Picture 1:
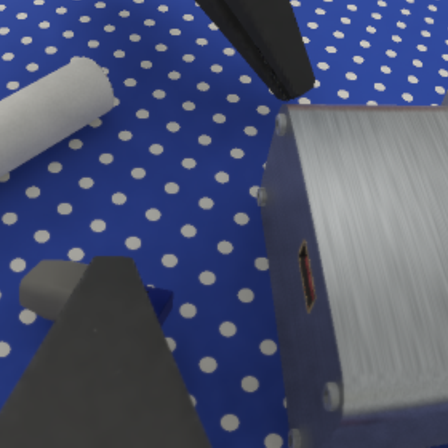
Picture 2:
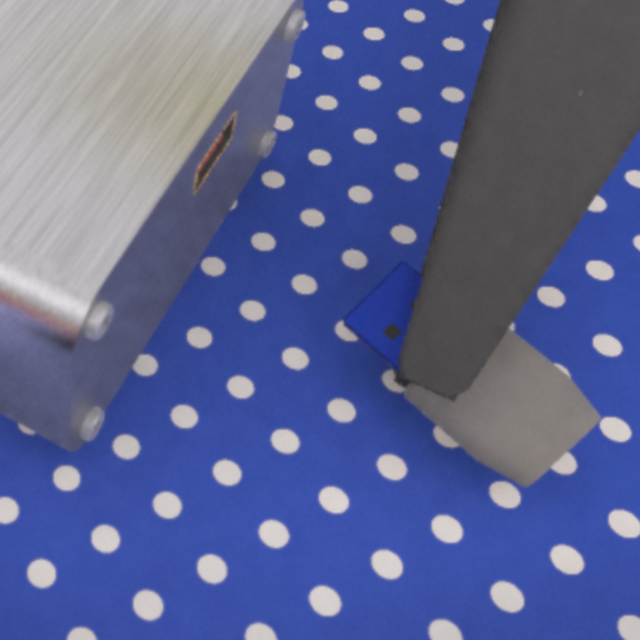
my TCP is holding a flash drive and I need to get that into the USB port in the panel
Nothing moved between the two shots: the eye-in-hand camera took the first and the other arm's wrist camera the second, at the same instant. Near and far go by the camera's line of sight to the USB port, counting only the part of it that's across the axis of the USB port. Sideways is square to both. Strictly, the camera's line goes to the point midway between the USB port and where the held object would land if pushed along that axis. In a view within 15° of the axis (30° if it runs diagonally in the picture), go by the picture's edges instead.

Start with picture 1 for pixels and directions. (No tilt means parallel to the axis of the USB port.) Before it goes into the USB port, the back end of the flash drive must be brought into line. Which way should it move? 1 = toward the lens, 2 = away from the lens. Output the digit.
1

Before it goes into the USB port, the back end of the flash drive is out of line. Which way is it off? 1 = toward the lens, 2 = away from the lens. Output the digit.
2

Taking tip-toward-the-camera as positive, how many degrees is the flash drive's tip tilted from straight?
16 degrees

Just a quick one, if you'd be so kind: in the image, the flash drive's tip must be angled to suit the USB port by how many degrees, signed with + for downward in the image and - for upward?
-11°

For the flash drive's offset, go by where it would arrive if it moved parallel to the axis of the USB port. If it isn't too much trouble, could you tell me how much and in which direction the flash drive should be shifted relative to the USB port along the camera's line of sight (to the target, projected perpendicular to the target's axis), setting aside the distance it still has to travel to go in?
13.6 mm toward the camera

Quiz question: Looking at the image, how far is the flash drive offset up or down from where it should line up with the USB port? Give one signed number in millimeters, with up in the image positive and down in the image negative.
-7.0 mm
